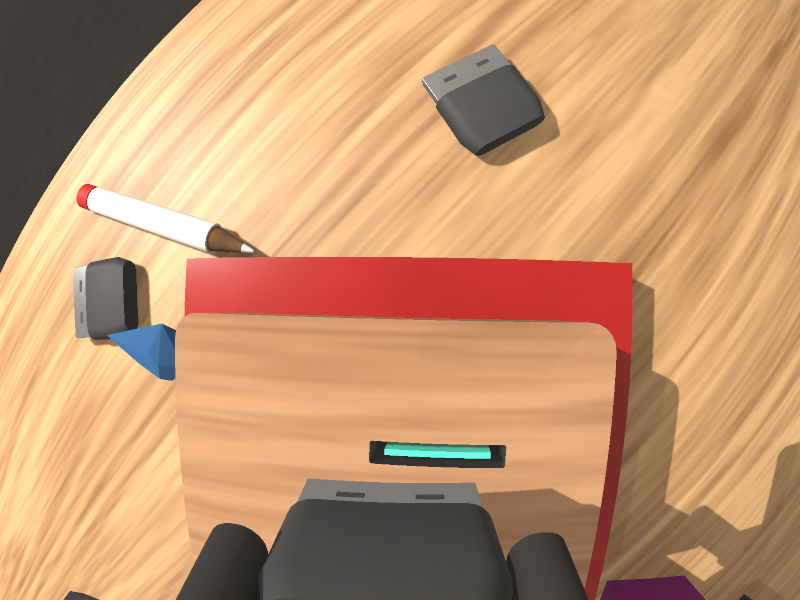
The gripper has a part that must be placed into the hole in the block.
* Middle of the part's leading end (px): x=390, y=493
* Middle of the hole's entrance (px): x=437, y=455
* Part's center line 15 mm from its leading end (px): x=387, y=542
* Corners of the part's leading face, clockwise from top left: x=307, y=477, x=475, y=481, x=473, y=504, x=308, y=500
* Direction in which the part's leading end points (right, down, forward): [0.01, -0.08, 1.00]
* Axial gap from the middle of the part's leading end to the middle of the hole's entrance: 21 mm
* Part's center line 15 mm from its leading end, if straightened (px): x=378, y=532
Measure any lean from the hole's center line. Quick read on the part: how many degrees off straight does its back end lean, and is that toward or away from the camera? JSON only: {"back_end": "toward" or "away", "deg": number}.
{"back_end": "away", "deg": 6}
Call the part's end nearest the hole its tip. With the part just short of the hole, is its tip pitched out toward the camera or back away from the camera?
Out toward the camera
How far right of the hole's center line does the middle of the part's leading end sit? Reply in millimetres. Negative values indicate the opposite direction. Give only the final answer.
-8
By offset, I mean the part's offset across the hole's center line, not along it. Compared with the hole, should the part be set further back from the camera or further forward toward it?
Further forward
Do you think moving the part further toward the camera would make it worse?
No
